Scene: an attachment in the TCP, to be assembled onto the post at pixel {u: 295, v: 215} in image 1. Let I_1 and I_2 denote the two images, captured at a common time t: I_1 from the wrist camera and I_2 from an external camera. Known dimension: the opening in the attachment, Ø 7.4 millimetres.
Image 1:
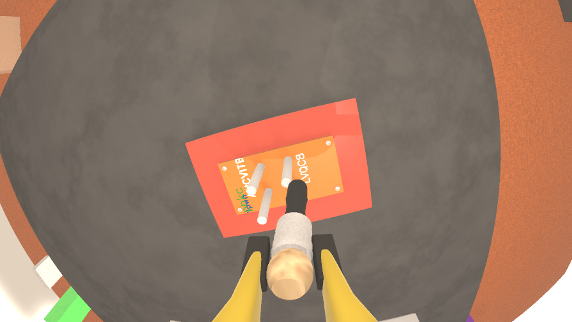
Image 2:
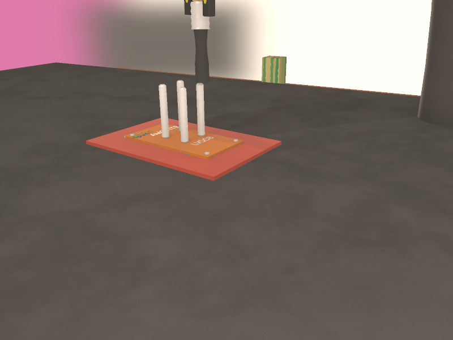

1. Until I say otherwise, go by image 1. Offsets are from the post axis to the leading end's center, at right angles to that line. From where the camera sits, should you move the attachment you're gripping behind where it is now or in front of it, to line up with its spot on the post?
Behind

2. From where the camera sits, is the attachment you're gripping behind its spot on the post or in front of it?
In front

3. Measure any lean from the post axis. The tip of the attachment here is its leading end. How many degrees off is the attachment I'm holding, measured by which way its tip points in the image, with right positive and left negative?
3°

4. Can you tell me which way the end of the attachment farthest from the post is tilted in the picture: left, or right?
Left

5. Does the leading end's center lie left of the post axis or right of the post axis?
Right

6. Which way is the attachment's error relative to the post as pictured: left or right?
Right

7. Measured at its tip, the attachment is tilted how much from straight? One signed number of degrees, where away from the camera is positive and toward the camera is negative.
+2°

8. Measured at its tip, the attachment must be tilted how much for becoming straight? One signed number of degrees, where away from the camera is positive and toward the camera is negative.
-2°

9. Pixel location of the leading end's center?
[297, 188]

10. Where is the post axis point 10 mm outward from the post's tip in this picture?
[295, 222]

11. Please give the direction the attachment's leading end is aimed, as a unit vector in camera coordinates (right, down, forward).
[0.08, -0.29, 0.95]

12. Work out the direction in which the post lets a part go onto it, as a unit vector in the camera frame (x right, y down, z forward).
[0.03, -0.31, 0.95]

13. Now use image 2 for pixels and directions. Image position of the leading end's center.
[202, 82]

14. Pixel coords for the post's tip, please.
[182, 87]

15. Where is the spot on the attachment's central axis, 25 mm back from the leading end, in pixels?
[201, 54]

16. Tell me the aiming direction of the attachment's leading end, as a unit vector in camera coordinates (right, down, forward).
[0.02, 0.95, 0.32]

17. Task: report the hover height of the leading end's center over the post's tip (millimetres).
2.2

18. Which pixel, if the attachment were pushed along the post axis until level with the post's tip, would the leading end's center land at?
[202, 84]

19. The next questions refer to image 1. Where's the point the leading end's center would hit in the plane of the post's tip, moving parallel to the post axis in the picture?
[297, 186]
